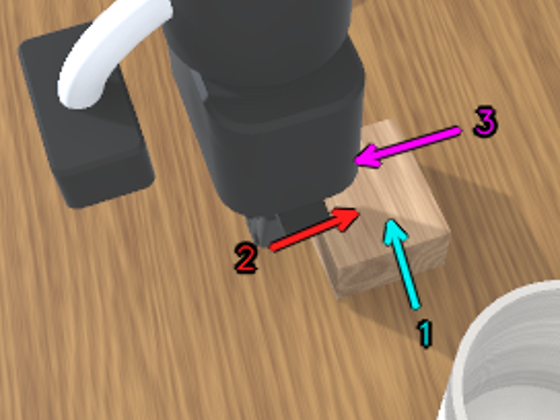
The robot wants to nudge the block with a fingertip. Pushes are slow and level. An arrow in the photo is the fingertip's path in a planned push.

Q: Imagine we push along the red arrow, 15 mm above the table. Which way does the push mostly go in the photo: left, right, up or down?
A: right

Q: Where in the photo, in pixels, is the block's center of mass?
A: (365, 207)

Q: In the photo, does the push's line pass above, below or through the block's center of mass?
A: Through it

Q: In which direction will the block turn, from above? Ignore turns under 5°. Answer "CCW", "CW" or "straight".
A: straight
